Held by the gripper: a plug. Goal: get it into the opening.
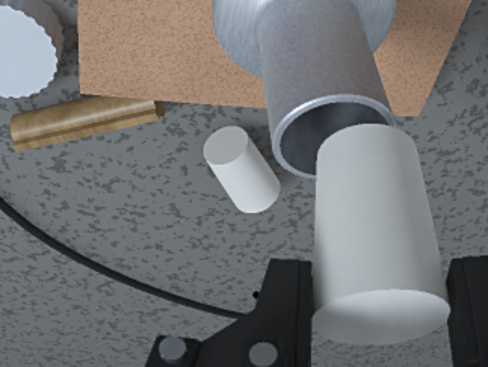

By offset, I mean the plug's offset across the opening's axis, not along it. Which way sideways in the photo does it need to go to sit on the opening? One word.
left
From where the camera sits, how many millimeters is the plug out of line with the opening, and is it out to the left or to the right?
6.3 mm, to the right
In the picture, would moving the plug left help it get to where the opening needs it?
Yes
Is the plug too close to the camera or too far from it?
Too far
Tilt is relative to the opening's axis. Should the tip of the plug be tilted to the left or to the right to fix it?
The tip should be tilted to the left.
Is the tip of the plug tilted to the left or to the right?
The tip is tilted to the right.
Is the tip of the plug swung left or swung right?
It's swung right.
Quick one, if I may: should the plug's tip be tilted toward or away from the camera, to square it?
Toward
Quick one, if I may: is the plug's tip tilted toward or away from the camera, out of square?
Away
